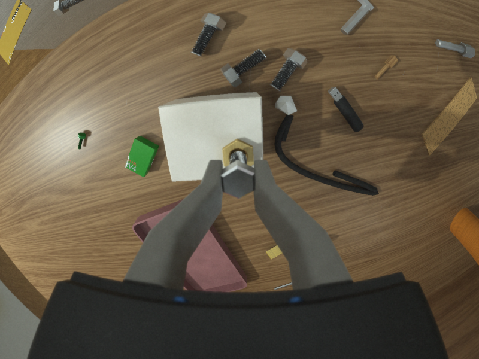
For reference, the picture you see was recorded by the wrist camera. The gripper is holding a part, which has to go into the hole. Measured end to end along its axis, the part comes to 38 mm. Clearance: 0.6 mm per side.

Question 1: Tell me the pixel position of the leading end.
(238, 158)
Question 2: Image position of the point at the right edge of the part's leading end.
(246, 158)
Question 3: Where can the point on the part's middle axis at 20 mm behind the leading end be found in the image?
(238, 170)
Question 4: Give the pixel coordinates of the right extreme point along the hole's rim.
(247, 157)
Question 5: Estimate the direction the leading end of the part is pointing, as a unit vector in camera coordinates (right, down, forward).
[0.00, -0.45, 0.89]
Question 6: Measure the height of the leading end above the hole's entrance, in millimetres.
5.2
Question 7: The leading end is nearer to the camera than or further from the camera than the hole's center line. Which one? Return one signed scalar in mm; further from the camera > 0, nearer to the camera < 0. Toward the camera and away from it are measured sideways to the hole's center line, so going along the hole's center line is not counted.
-1.0
